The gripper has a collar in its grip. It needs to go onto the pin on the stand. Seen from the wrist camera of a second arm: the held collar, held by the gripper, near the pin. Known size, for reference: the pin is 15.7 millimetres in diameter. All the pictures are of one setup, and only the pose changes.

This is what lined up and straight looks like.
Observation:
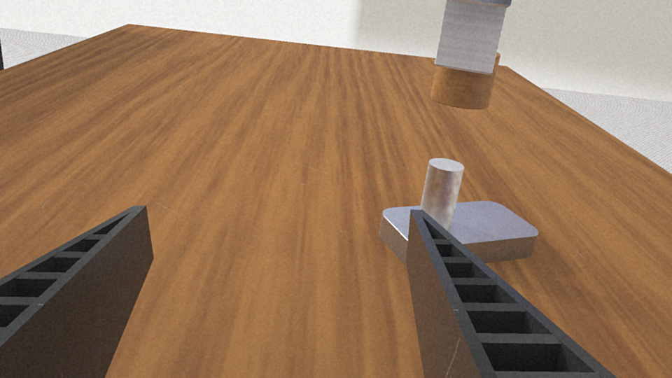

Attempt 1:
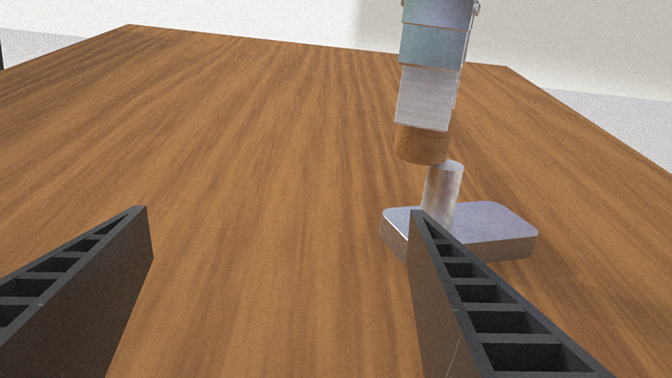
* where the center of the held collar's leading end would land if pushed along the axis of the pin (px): (419, 156)

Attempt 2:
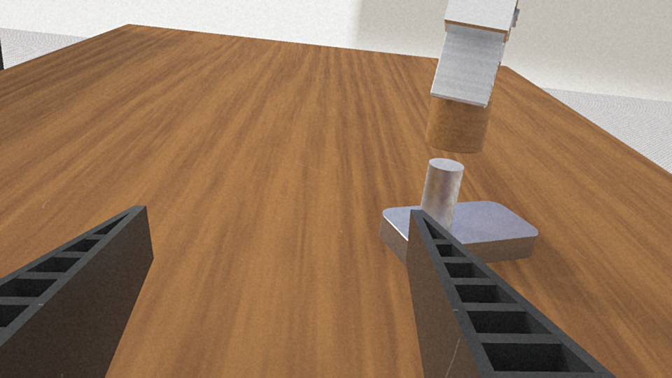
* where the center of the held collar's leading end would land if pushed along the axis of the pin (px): (448, 169)

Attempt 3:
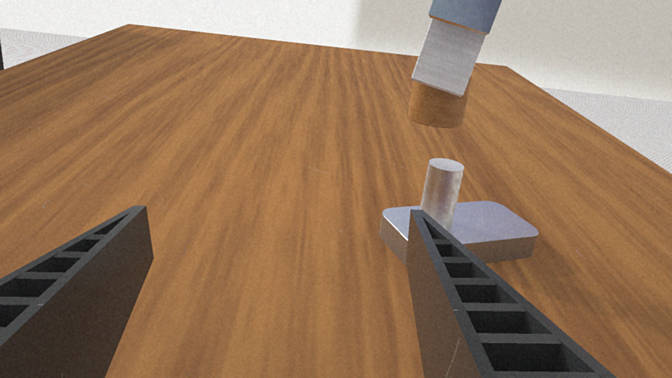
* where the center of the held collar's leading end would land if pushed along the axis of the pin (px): (428, 155)

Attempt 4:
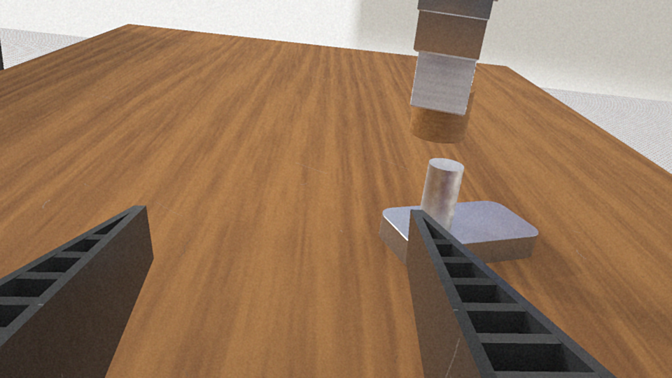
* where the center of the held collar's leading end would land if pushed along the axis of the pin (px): (431, 161)

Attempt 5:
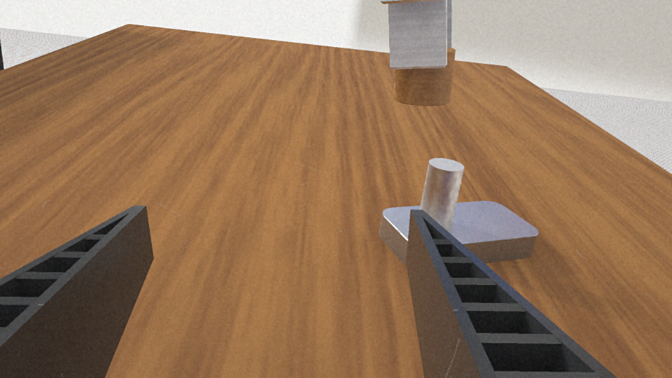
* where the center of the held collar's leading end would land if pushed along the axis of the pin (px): (411, 157)

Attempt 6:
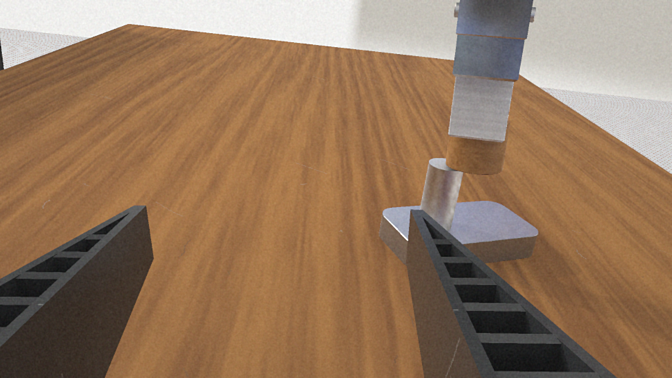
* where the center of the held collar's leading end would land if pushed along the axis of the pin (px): (473, 169)

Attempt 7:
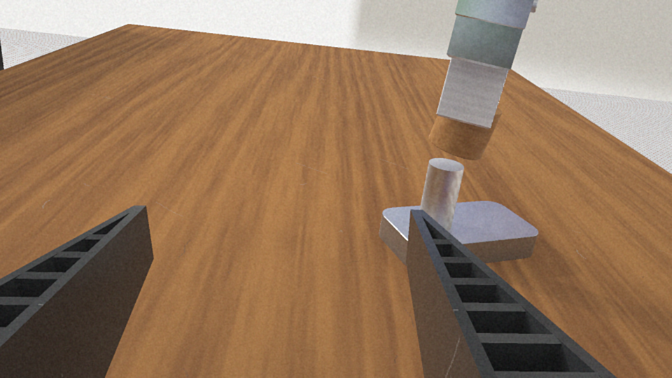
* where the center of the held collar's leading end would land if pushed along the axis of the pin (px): (451, 164)
